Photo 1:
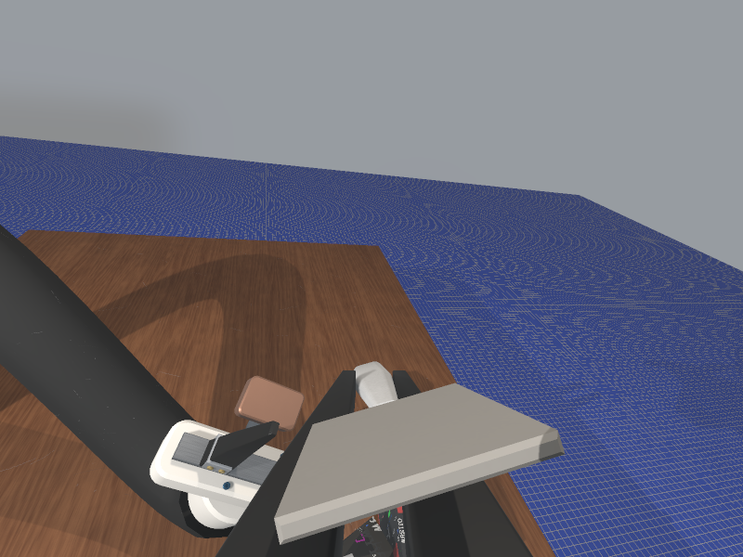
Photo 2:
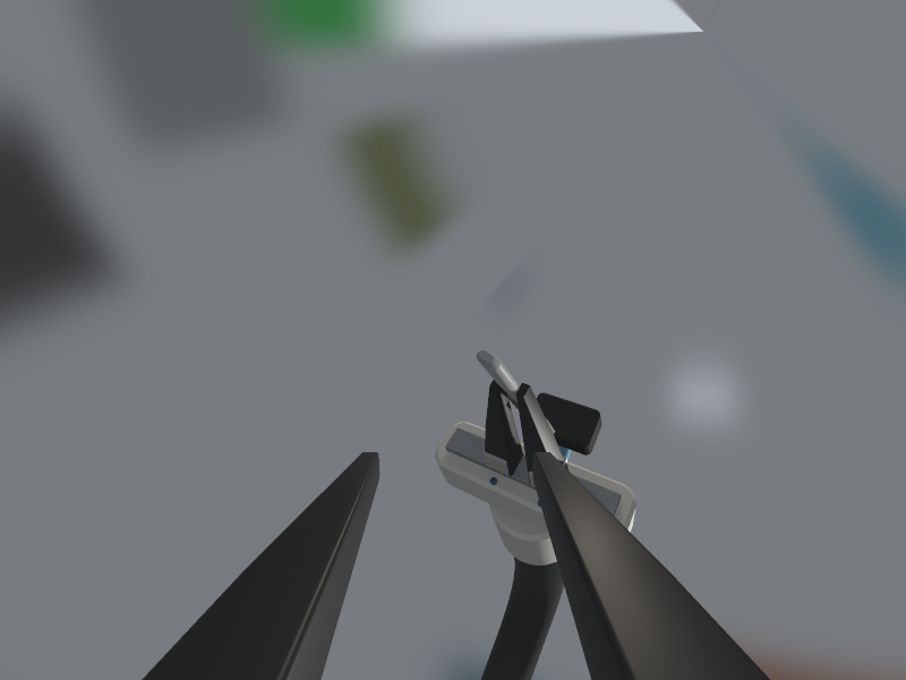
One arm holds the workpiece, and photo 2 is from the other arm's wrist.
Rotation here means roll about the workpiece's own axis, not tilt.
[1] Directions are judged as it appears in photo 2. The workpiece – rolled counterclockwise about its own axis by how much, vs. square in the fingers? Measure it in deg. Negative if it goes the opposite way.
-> -15.0
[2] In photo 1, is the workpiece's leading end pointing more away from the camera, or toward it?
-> Away
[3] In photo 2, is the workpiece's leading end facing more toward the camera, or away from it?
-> Toward
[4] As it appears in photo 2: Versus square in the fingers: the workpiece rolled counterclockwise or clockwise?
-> Clockwise
